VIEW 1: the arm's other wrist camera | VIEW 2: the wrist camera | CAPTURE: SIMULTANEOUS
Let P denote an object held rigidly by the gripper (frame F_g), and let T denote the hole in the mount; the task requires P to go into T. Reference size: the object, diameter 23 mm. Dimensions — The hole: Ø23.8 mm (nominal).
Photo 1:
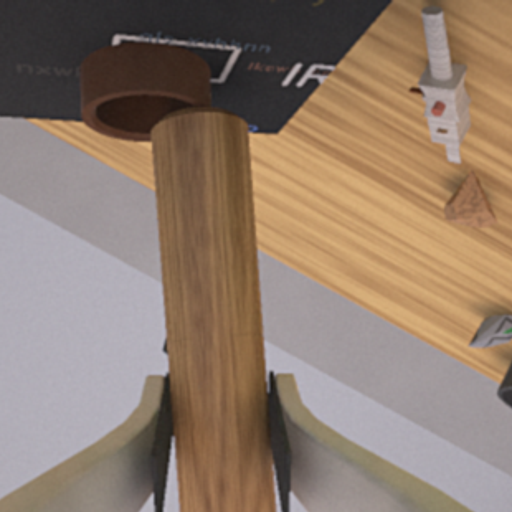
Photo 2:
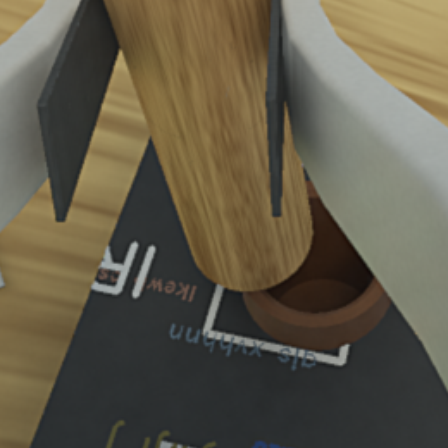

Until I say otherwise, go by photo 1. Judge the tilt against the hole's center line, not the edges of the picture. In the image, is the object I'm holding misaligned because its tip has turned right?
No
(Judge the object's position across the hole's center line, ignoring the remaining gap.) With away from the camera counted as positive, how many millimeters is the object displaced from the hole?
2 mm
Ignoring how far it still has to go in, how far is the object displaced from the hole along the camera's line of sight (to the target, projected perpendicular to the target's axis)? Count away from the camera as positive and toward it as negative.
+2 mm
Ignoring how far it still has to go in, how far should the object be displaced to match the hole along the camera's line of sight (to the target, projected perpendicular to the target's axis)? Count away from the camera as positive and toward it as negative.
-2 mm
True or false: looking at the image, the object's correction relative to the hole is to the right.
False
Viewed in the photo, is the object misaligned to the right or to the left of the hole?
Right
